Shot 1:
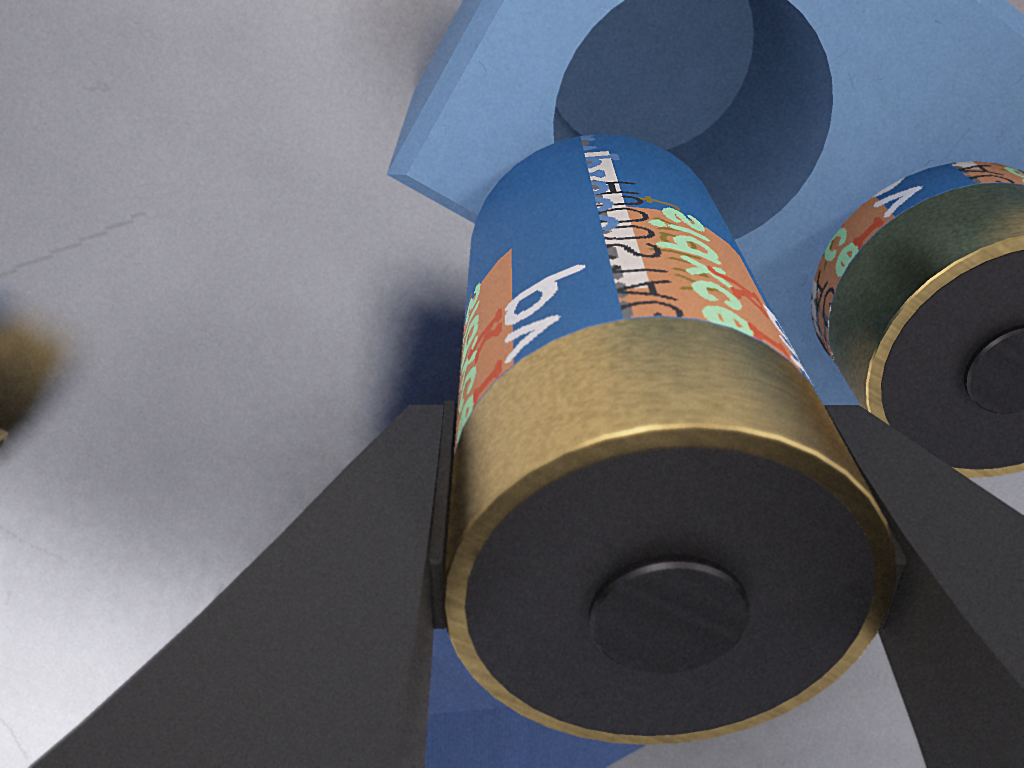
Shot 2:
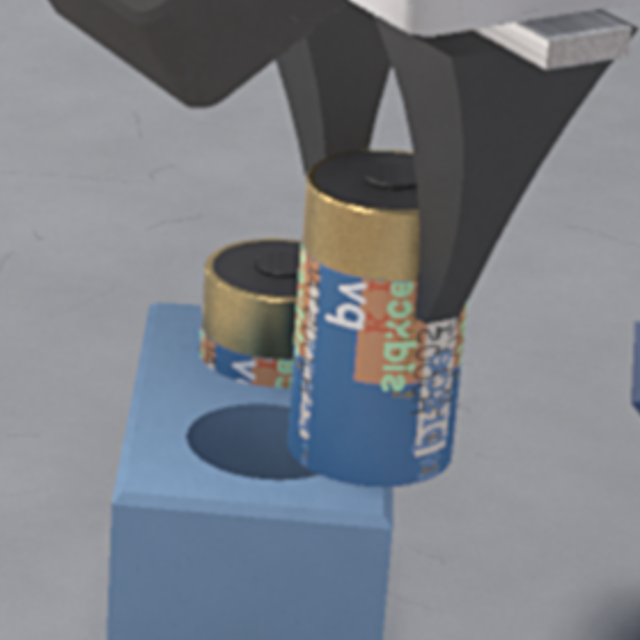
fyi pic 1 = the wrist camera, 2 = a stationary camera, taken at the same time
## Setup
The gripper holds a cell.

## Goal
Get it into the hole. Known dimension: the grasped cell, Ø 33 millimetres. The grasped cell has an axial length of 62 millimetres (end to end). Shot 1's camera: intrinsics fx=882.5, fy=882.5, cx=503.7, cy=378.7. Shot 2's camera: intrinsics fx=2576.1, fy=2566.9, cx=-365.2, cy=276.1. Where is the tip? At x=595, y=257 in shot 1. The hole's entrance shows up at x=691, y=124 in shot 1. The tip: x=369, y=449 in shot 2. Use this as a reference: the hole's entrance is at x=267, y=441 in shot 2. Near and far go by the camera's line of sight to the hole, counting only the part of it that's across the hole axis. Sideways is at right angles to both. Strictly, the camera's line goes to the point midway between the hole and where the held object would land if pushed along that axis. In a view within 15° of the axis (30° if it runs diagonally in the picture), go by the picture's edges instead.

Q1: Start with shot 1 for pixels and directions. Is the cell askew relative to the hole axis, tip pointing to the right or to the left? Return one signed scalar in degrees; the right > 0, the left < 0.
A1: 0
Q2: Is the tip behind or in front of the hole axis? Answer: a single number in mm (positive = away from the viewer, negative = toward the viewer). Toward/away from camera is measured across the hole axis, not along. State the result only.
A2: +11.9
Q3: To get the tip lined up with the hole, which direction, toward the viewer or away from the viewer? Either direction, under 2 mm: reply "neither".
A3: toward
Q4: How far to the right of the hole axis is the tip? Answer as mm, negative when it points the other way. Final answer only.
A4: -16.8
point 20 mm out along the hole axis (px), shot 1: x=726, y=182
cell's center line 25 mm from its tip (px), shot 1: x=615, y=355
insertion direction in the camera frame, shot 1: [0.00, -0.54, 0.84]
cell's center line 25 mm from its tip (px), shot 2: x=378, y=341
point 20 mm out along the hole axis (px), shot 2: x=273, y=356
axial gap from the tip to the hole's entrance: 0.2 mm
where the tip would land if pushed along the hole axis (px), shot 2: x=369, y=449
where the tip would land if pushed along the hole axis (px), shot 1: x=594, y=257
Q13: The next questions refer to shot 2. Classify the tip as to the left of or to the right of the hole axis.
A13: right
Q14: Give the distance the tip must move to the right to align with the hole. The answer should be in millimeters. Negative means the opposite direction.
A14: -20.5
